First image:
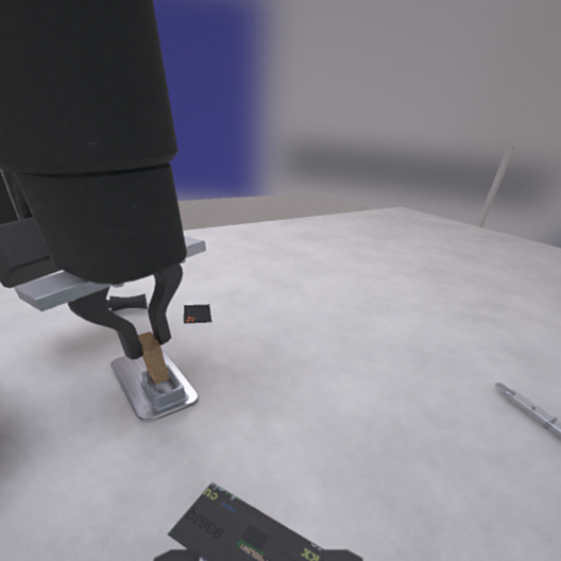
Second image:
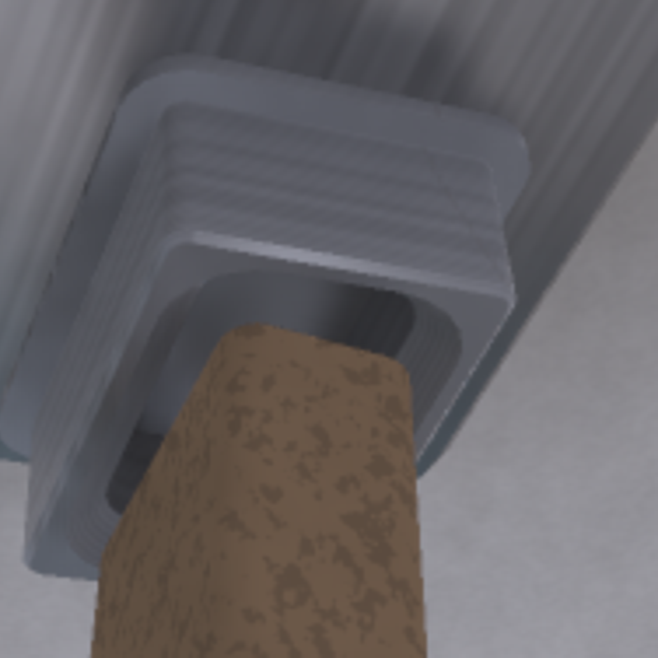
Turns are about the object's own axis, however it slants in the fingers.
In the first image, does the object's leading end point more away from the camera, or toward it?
Away
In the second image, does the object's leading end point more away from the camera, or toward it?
Away
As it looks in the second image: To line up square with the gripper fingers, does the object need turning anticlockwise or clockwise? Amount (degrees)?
20 degrees anticlockwise
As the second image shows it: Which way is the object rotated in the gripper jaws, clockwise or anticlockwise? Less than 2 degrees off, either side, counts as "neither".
Clockwise
